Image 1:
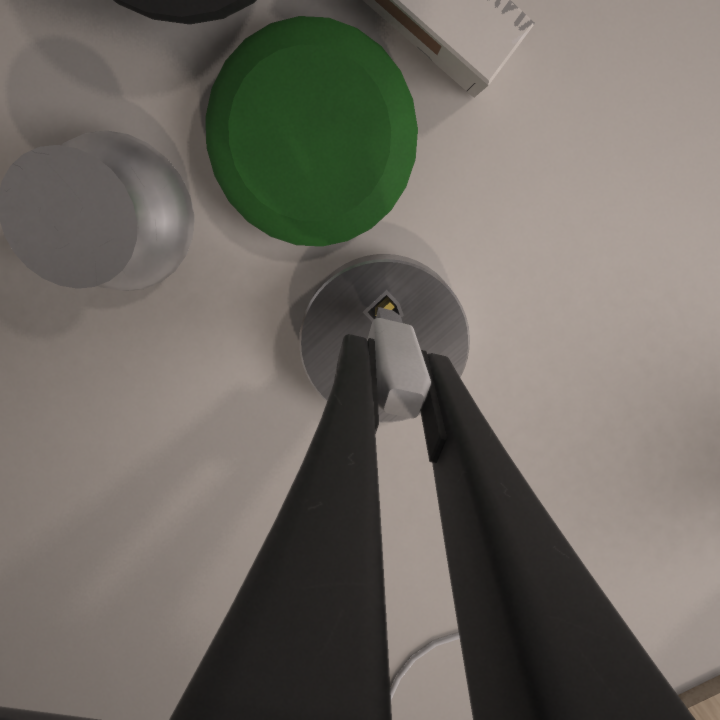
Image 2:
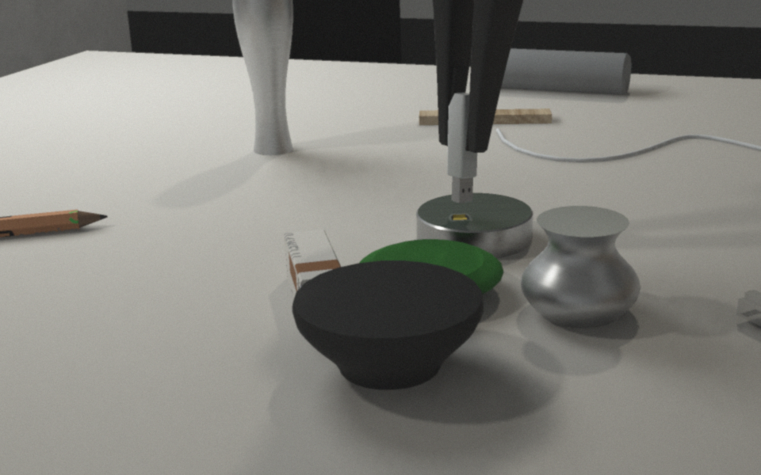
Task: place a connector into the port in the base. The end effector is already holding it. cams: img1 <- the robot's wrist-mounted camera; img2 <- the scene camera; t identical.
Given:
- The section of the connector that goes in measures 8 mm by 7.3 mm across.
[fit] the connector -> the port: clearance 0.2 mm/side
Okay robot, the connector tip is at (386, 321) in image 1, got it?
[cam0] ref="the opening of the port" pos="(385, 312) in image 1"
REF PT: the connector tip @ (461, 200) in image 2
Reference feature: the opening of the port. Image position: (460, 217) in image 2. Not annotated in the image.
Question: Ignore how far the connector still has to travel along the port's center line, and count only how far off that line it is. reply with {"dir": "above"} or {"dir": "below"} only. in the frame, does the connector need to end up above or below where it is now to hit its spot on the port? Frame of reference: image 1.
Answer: {"dir": "above"}

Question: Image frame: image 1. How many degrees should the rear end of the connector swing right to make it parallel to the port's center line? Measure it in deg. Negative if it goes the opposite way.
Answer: -3

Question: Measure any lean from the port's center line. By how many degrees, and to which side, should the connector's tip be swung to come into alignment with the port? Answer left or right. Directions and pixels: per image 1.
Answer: 3 degrees, right

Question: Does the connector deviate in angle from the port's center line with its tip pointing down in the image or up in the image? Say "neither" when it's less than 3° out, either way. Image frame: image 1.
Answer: up

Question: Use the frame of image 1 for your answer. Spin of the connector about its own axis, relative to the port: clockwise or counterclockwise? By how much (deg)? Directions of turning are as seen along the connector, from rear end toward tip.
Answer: 32° counterclockwise

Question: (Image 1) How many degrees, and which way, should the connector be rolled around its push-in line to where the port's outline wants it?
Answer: 32° clockwise.

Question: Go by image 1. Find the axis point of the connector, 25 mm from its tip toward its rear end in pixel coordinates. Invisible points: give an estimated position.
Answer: (393, 355)

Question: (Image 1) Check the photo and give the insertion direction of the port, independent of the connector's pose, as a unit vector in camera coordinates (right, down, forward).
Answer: [0.02, -0.31, 0.95]

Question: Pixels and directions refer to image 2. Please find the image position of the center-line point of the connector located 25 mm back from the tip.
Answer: (462, 148)

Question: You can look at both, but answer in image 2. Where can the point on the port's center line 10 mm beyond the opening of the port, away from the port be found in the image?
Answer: (459, 197)

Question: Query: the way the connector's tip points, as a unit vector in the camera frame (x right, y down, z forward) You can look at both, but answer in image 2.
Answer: [-0.01, 0.97, 0.25]

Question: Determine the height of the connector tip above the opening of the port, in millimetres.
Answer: 8

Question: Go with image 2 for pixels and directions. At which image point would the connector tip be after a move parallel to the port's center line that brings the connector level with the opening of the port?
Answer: (461, 216)

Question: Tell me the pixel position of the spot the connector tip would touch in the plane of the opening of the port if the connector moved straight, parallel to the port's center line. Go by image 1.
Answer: (385, 315)
